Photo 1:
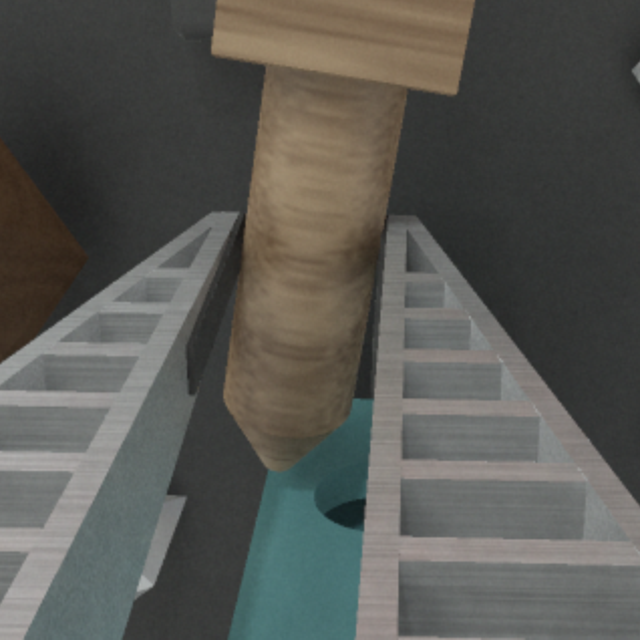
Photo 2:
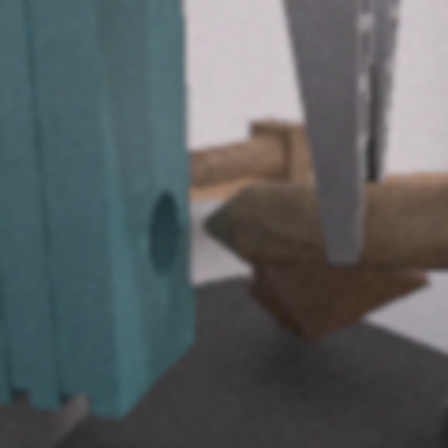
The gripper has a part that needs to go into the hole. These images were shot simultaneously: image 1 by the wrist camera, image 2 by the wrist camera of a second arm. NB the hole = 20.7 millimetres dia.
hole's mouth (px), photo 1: [378, 495]
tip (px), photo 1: [278, 462]
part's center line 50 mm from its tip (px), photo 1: [322, 177]
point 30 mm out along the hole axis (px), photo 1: [380, 320]
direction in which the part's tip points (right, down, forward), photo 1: [-0.16, 0.93, 0.34]
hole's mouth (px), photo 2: [165, 235]
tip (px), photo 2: [206, 225]
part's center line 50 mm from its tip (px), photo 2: [400, 226]
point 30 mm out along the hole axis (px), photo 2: [290, 245]
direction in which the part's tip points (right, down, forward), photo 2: [-0.93, -0.07, 0.35]
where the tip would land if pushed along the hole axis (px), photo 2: [188, 223]
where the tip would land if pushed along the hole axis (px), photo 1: [278, 489]
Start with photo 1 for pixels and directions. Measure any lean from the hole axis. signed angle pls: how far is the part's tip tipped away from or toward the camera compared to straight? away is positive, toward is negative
+7°
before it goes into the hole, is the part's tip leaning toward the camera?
no
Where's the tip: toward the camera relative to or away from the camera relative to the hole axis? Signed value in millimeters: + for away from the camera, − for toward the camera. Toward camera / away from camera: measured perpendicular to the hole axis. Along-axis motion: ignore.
2.4
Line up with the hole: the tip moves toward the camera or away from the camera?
toward
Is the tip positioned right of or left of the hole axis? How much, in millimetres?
left, 16.0 mm
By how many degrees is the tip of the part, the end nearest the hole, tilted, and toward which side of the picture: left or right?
8° to the left
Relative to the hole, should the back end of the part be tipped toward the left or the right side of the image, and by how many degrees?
Toward the left side, 8 degrees
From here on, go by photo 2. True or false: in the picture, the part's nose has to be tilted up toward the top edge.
True
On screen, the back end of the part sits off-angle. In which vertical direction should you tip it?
Down
